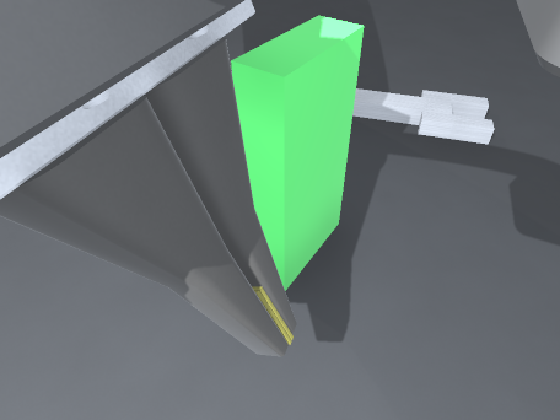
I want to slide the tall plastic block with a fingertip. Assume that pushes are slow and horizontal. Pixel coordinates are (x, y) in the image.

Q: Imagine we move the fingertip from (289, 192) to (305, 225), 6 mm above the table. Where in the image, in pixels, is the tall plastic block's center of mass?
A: (300, 165)

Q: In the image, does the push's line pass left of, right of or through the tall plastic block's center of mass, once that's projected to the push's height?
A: Right of it

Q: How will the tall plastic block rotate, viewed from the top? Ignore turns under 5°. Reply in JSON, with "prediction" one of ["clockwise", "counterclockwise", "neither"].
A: {"prediction": "clockwise"}
